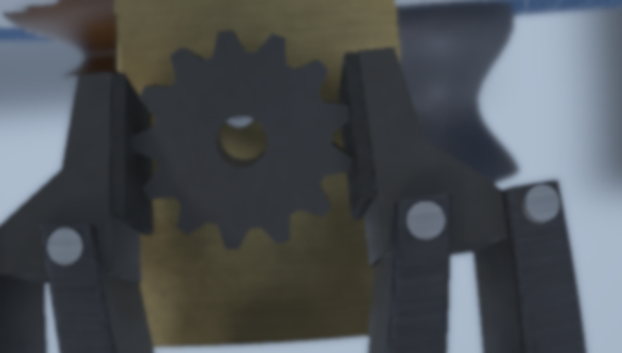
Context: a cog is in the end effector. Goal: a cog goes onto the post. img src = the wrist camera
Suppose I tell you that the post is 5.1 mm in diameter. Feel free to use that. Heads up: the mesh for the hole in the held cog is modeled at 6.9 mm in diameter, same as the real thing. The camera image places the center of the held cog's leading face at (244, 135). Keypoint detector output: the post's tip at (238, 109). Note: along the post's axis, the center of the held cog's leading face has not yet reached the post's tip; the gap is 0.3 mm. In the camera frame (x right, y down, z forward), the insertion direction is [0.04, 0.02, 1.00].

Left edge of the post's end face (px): (227, 109)
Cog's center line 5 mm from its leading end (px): (242, 140)
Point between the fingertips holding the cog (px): (238, 84)
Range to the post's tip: 9.3 cm
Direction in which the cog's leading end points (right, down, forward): [0.05, 0.02, 1.00]
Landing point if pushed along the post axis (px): (244, 135)
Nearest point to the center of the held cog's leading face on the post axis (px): (238, 109)
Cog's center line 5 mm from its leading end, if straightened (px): (242, 139)
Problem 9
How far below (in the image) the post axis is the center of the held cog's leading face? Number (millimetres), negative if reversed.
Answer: 3.8
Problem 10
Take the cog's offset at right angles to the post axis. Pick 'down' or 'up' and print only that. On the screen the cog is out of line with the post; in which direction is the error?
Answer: down
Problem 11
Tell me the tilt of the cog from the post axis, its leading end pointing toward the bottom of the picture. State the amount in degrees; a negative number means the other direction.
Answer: 0
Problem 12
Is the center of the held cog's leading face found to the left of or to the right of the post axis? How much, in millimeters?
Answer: Right, 0.8 mm
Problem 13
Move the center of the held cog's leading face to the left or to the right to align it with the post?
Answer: Left
